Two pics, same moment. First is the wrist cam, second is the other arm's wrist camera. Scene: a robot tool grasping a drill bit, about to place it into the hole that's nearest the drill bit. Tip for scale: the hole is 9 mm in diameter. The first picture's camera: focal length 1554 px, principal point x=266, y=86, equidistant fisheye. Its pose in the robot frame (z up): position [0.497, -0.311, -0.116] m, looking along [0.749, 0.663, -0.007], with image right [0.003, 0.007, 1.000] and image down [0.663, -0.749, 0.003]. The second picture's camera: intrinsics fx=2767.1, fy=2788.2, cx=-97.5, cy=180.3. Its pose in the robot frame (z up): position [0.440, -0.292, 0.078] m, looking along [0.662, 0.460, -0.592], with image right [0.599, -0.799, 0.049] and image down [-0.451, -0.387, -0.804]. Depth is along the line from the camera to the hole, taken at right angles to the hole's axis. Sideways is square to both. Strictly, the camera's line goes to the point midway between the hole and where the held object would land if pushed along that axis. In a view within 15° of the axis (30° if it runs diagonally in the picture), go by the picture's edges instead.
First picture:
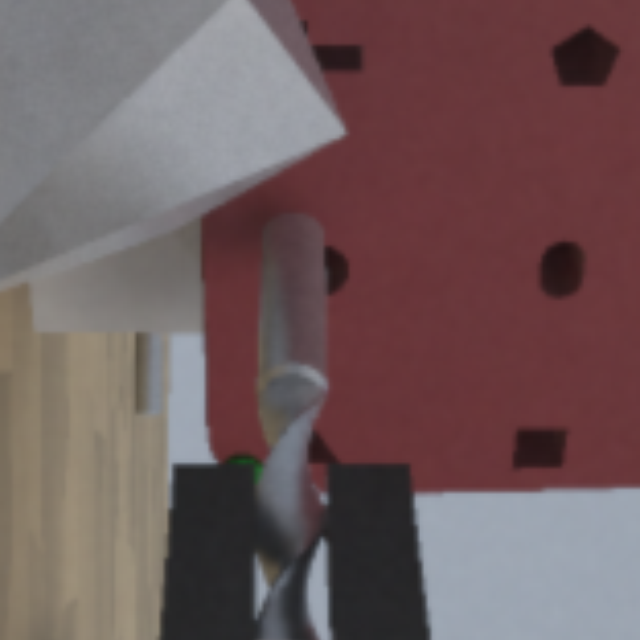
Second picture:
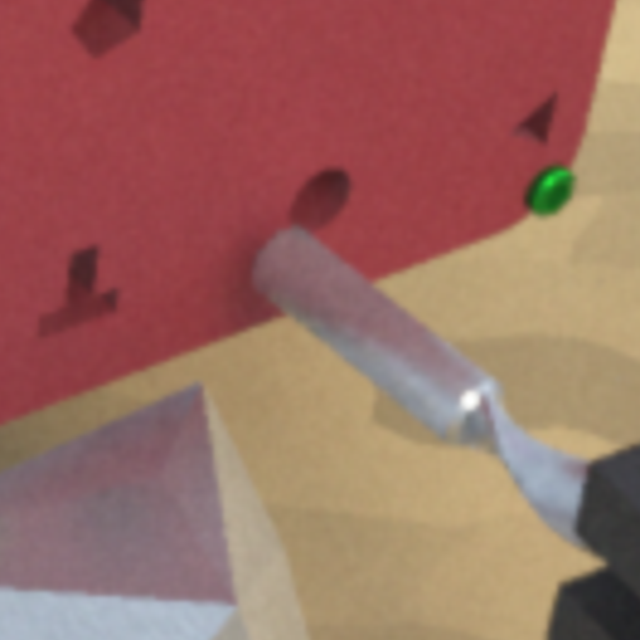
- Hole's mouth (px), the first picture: x=317, y=271
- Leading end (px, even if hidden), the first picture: x=293, y=234
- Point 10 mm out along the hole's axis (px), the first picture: x=319, y=312
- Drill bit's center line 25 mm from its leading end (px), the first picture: x=292, y=352
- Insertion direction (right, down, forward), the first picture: [0.01, -0.45, 0.89]
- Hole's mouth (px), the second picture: x=320, y=201
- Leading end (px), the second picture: x=275, y=255
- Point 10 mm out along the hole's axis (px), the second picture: x=375, y=248
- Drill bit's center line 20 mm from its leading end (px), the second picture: x=397, y=353
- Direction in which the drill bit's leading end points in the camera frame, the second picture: [-0.58, -0.51, 0.63]
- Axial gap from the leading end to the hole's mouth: 2 mm
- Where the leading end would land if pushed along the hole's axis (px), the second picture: x=263, y=245
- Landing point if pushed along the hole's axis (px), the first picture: x=293, y=225

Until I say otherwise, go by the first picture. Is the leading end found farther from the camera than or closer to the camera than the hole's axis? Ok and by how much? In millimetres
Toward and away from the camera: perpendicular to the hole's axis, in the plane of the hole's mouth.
8 mm closer

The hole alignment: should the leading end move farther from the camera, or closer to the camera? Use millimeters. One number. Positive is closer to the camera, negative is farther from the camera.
-8

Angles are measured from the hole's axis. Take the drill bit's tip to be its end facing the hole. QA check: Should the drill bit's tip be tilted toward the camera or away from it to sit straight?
The tip should be tilted 4° away from the camera.

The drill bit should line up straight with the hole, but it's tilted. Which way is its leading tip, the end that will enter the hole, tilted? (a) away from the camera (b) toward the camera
b

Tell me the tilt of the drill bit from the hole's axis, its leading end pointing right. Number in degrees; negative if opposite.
1

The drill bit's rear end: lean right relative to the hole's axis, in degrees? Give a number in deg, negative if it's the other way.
-1

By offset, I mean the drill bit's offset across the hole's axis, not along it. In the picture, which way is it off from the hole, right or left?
left

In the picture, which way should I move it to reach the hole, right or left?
right
